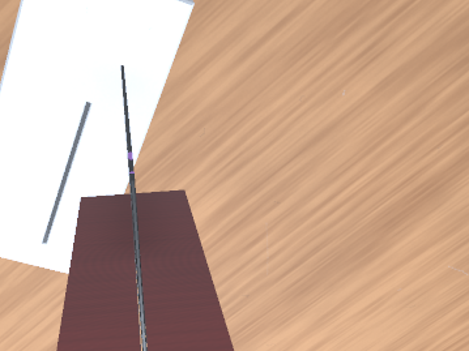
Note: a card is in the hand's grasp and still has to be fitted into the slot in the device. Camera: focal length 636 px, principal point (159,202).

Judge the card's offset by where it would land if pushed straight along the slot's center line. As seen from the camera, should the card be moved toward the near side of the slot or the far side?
far
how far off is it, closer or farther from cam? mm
closer, 12.6 mm
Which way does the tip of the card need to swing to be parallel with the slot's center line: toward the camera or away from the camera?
Toward
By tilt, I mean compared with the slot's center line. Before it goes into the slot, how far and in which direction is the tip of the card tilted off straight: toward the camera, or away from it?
3° away from the camera
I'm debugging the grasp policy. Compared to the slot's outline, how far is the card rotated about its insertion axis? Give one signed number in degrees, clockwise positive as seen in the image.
-22°
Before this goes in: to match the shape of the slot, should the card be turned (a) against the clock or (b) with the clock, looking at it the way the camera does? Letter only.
b
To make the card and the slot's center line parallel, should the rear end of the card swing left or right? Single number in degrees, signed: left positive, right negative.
0
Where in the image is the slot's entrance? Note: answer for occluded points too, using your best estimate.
(65,176)
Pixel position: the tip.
(128,147)
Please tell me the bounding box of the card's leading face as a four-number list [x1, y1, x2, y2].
[121, 69, 134, 218]
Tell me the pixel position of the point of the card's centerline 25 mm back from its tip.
(130,179)
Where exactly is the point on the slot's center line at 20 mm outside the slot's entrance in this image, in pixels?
(61,206)
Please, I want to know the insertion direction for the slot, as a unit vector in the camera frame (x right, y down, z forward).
[-0.07, -0.48, 0.87]
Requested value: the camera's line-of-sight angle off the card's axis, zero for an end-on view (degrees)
21
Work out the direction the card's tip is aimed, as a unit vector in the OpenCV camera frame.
[-0.07, -0.44, 0.90]
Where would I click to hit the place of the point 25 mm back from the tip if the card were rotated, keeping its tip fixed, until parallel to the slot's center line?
(130,183)
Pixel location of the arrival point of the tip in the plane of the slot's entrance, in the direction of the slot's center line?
(128,144)
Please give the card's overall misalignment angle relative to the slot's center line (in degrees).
3
